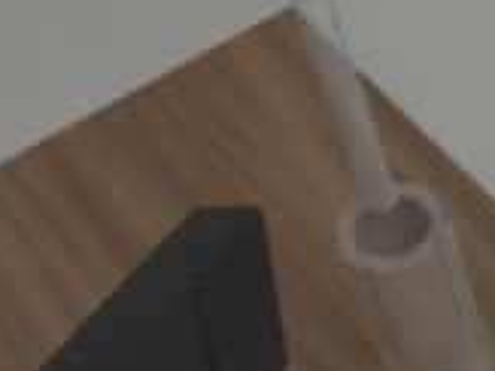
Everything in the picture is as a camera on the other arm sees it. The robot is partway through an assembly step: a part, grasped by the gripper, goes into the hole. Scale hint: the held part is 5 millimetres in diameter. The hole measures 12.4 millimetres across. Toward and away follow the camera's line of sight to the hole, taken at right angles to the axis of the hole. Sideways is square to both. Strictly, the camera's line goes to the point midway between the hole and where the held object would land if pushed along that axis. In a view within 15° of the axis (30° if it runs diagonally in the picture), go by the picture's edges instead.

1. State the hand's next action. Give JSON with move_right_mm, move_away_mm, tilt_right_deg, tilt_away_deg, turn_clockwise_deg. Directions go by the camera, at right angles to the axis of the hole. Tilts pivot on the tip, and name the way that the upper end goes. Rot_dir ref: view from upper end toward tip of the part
{"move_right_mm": 0.2, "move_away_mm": 0.2, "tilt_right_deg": 0, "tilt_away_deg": 0, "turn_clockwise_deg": 0}
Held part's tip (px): (381, 199)
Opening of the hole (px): (391, 226)
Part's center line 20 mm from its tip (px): (348, 106)
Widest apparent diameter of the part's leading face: 33 px
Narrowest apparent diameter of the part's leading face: 24 px
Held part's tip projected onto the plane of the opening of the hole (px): (391, 227)
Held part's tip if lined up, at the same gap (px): (381, 197)
